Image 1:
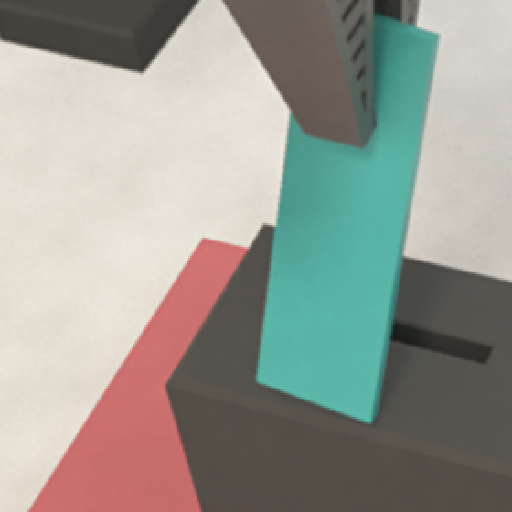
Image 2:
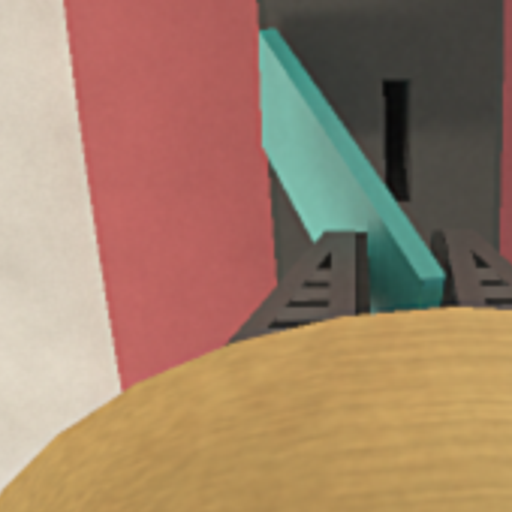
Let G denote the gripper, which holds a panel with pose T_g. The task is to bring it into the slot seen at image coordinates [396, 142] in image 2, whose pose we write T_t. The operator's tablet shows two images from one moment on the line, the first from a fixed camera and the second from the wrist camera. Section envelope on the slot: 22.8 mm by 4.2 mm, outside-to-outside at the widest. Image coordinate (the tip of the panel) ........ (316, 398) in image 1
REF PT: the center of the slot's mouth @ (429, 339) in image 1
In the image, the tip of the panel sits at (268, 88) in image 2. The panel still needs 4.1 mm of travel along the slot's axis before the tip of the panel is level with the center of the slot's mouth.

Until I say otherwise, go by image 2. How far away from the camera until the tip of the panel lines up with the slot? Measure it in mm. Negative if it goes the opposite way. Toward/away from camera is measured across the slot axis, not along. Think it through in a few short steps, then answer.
Image 2: tip at (268, 88), slot at (396, 142)
Image 1: tip at (316, 398), slot at (429, 339)
Let g be the gap along the axis, d the offset away from image 2's camera, and s the offset to the right in image 2
s ≈ -21.9 mm
In image 2 it looks -11.3 mm out along the axis: 0.37 g + 0.92 d + 0.14 s = -11.3
In image 1 it looks -7.7 mm out along the axis: 0.64 g - 0.39 d + 0.66 s = -7.7
Solving: g = 4.1 mm, d = -10.6 mm
So: +10.6

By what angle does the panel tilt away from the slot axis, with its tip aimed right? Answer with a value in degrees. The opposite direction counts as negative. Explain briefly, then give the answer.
Tip at (268, 88)
50 mm back along its center line: (364, 247)
If it were straight, that would be at (242, 219)
The difference has a component of 121.9 px right
At about 7.91 px/mm, that's 121.9 / 7.91 = 15.4 mm
Its tail end leans asin(15.4 / 50) = 18° that way, so its tip points left
So: -18

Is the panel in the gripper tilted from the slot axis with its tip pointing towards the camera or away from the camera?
Towards

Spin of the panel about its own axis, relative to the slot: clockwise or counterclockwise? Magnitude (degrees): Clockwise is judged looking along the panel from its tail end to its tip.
1° clockwise

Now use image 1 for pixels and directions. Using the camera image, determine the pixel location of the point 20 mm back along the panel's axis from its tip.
(330, 303)

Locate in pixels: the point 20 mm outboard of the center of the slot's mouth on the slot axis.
(420, 263)

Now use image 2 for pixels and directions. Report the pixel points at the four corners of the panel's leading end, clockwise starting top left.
(258, 30), (275, 28), (278, 143), (262, 146)

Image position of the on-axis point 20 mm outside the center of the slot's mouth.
(401, 190)

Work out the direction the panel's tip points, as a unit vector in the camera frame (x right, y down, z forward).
[-0.30, -0.56, 0.77]

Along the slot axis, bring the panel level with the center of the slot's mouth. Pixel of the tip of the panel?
(270, 80)

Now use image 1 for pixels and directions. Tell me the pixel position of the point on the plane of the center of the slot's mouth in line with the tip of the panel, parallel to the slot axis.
(319, 413)
